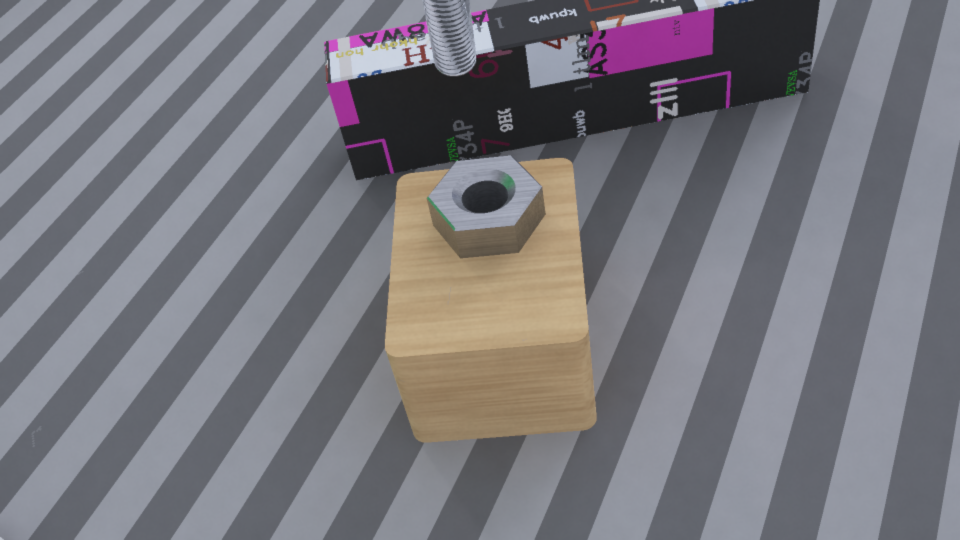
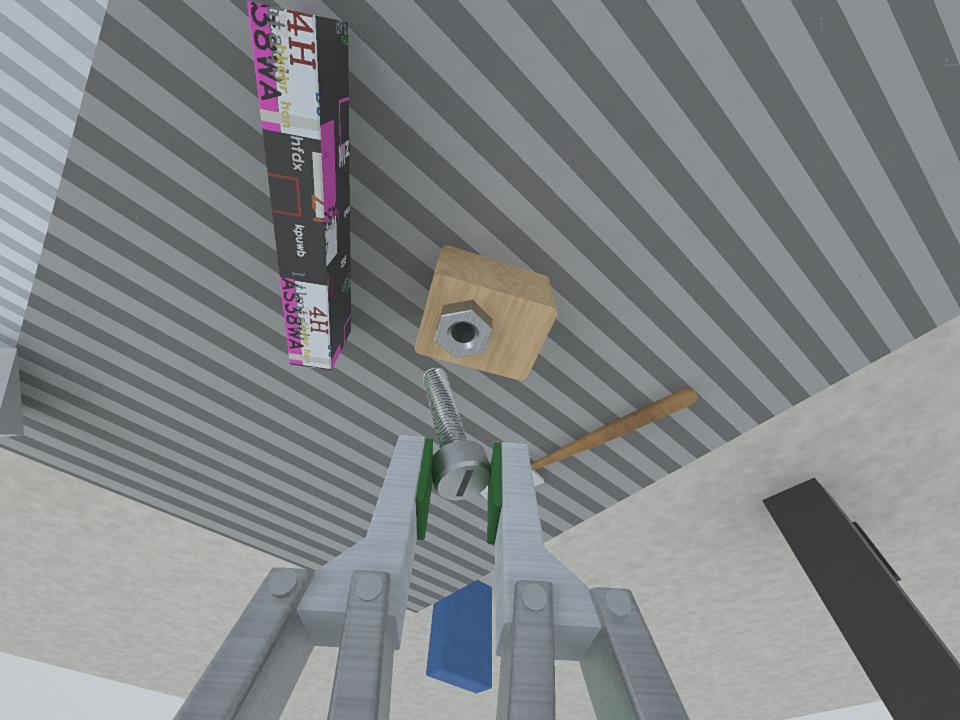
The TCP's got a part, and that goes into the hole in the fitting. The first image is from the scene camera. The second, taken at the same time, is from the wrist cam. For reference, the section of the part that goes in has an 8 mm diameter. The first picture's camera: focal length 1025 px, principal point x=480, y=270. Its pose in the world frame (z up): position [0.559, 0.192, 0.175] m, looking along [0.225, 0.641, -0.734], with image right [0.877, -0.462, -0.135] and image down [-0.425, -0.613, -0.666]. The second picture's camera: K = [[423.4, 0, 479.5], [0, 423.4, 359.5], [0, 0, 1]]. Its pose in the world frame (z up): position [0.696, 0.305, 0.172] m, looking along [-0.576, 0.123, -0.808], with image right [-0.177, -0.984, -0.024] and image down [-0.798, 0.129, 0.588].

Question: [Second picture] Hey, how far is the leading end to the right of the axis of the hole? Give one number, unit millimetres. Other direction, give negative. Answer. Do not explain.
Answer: -7.9
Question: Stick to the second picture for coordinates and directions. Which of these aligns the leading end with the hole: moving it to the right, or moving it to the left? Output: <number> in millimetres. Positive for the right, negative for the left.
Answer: 7.9
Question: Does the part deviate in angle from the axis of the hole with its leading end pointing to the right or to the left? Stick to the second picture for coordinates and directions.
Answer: Left
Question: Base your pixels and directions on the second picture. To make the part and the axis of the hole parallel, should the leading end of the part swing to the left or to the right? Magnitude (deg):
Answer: Right, 16°
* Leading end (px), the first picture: x=455, y=59
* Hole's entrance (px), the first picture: x=483, y=190
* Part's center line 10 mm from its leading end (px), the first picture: x=449, y=24
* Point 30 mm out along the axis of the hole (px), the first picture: x=461, y=66
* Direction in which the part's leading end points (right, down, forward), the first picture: [0.08, 0.44, 0.90]
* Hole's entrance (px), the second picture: x=463, y=335
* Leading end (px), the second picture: x=434, y=376
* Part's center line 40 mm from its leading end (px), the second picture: x=461, y=473
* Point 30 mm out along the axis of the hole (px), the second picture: x=457, y=385
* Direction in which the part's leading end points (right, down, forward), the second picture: [-0.26, -0.60, 0.76]
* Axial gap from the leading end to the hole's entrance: 26.0 mm
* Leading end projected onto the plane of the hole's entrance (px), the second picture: x=442, y=333
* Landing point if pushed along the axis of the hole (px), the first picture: x=475, y=165
